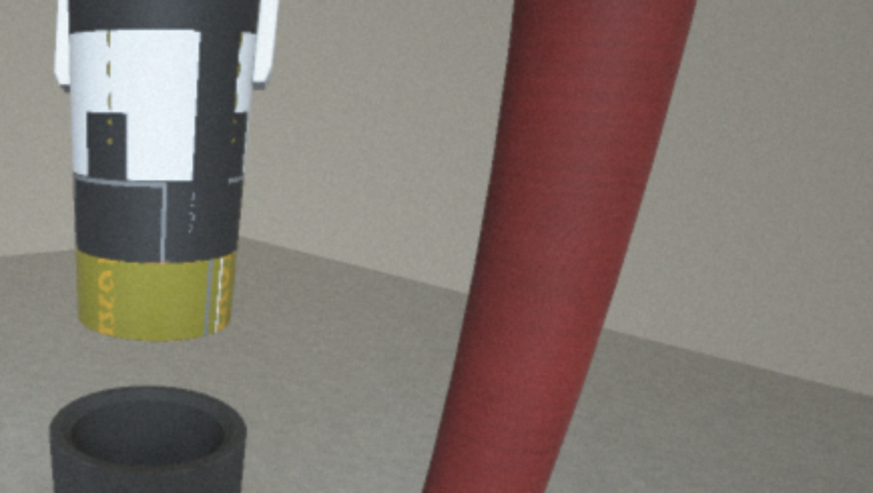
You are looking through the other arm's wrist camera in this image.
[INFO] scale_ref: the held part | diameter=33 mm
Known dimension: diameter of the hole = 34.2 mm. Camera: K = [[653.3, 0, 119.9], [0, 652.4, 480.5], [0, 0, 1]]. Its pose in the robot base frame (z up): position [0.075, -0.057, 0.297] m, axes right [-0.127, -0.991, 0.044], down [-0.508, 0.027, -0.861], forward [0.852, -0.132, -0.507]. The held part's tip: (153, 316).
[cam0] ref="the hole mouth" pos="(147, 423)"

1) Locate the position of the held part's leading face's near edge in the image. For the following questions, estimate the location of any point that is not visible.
(153, 342)

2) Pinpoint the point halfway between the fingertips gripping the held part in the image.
(160, 87)

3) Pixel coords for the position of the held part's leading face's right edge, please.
(230, 318)

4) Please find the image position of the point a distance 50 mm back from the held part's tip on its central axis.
(162, 37)

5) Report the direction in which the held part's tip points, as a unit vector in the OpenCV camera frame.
[0.00, 0.85, 0.52]

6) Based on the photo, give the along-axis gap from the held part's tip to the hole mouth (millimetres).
21.3 mm

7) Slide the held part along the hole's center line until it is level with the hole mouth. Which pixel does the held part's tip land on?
(152, 406)

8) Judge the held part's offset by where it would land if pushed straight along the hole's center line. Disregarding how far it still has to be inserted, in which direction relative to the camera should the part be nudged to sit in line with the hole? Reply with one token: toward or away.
toward

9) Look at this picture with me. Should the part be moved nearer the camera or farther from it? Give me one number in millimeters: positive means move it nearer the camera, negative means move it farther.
+8.8 mm

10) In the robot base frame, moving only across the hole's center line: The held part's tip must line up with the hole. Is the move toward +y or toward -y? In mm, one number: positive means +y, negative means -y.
2.7

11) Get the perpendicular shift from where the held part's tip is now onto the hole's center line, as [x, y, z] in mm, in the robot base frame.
[-8.4, 2.7, -0.2]

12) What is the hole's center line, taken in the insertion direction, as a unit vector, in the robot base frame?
[0.01, -0.06, -1.00]

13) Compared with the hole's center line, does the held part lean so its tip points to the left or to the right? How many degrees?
Left, 1°

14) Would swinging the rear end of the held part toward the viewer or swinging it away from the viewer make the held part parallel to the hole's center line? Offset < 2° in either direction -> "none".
none
